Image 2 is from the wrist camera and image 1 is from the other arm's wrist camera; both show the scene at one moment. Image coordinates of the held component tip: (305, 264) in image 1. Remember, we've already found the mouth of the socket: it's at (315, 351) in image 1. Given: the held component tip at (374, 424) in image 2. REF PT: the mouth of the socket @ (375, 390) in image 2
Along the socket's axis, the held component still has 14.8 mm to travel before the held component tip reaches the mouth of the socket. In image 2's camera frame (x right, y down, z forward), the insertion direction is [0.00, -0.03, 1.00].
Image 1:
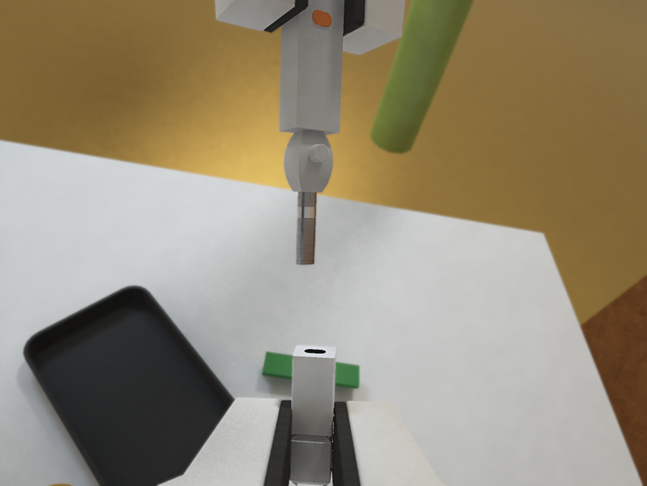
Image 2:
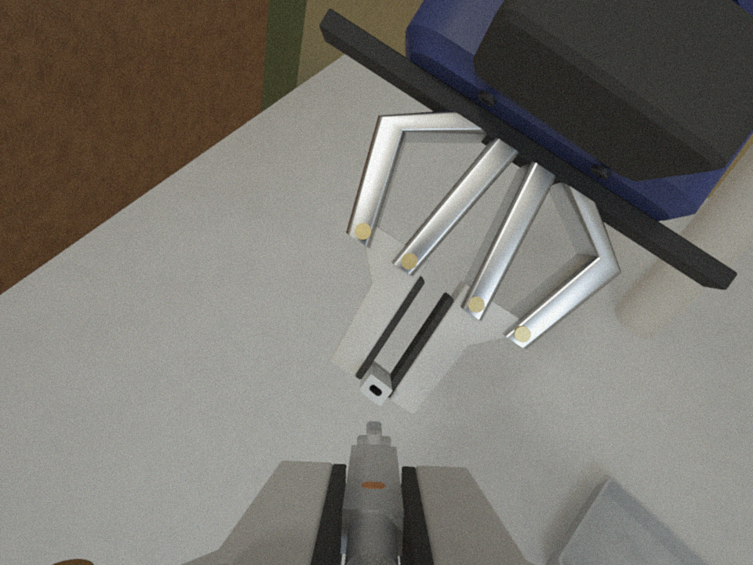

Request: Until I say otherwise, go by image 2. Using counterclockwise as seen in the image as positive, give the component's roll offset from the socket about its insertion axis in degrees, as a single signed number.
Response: 35
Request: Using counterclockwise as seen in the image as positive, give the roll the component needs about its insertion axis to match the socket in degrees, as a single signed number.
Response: -35
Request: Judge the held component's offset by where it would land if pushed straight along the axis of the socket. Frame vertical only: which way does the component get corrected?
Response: Toward the top
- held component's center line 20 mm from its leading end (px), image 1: (308, 151)
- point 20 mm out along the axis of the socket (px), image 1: (318, 237)
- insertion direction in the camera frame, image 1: [-0.03, 0.99, 0.11]
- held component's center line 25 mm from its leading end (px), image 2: (373, 465)
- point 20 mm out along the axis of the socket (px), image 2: (375, 411)
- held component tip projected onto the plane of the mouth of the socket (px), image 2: (374, 407)
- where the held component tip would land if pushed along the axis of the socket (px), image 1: (303, 343)
